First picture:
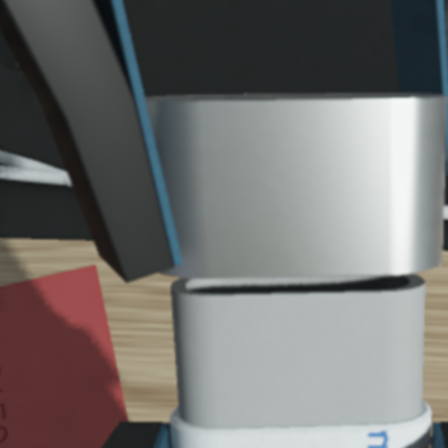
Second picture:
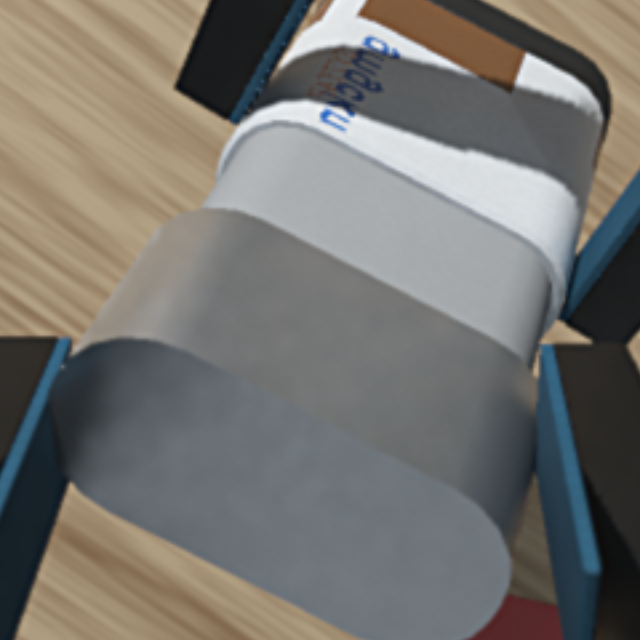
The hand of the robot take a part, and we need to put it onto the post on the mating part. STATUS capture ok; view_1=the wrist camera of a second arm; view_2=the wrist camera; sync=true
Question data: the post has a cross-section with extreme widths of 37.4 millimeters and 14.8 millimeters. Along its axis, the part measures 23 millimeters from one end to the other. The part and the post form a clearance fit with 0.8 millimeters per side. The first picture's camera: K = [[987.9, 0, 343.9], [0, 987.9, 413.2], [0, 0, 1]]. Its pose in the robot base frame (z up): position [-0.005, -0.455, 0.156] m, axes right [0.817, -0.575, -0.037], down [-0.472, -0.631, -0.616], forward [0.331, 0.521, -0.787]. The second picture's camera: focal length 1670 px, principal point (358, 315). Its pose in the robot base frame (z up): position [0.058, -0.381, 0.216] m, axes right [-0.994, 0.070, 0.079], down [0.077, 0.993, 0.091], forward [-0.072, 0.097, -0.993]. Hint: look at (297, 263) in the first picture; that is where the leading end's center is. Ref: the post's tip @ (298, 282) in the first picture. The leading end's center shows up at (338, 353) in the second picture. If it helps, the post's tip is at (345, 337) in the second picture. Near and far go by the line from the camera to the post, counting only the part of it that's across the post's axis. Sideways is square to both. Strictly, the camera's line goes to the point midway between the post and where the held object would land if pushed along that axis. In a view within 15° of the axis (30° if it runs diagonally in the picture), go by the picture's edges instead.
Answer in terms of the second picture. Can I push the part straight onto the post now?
Yes. It's lined up and straight, so slide it straight on.

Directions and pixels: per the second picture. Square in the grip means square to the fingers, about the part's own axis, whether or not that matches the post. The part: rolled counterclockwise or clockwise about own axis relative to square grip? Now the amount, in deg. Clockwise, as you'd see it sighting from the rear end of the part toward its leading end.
Clockwise, 24°
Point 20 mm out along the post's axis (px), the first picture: (295, 141)
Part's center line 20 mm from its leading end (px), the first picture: (294, 121)
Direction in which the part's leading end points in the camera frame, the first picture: [0.01, 0.94, 0.35]
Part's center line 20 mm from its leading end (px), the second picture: (284, 477)
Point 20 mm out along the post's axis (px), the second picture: (292, 456)
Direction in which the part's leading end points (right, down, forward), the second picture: [0.22, -0.51, 0.83]
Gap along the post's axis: 3 mm
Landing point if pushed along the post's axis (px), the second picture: (345, 338)
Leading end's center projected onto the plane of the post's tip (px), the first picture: (298, 281)
